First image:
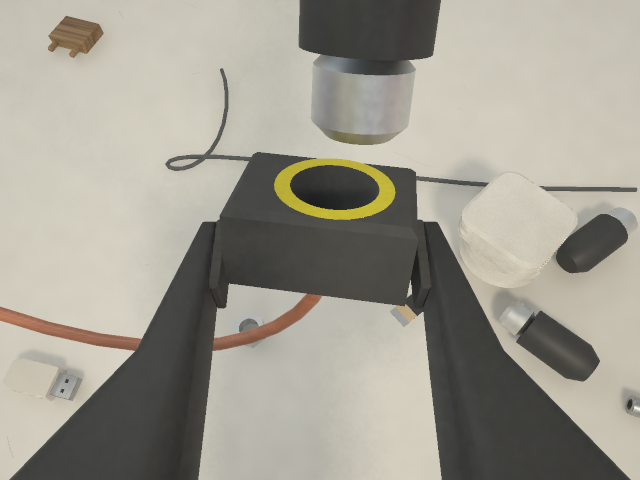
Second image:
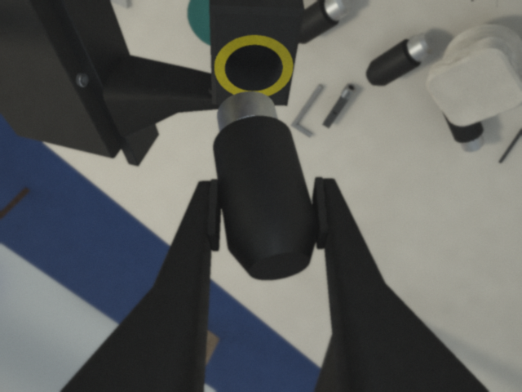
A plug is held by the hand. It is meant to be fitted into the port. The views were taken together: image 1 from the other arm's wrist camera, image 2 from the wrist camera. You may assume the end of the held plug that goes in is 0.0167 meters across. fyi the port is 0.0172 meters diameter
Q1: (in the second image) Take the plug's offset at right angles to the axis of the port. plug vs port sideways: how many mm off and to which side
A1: 3.1 mm, left
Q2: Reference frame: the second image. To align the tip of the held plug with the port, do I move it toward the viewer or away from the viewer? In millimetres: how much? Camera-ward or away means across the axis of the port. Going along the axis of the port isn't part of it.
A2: toward, 3.3 mm
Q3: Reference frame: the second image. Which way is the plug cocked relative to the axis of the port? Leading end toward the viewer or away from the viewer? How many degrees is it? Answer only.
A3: away, 0.6 deg
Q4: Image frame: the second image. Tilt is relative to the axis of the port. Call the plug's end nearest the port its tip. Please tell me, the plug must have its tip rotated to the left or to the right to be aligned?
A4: To the right.
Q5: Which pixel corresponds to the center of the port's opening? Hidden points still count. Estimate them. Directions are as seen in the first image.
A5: (334, 186)
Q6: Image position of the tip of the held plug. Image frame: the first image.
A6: (358, 134)
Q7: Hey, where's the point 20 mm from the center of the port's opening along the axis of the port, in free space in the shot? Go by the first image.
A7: (343, 83)
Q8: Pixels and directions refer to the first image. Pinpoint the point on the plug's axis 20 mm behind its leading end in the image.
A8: (369, 8)
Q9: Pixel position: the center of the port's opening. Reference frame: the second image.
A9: (253, 69)
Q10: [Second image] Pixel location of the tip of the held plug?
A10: (244, 107)
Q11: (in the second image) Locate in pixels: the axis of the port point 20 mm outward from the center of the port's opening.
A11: (256, 119)
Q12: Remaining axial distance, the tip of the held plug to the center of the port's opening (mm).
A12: 12.3 mm
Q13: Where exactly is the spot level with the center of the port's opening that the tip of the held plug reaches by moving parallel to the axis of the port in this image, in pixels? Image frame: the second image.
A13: (243, 78)
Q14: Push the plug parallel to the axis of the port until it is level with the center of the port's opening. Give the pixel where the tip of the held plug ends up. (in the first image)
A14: (351, 195)
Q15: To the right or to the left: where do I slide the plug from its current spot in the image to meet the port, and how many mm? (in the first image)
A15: To the left, 3.4 mm
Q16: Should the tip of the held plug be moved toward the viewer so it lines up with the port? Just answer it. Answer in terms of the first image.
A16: no
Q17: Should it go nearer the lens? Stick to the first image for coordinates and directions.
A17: No
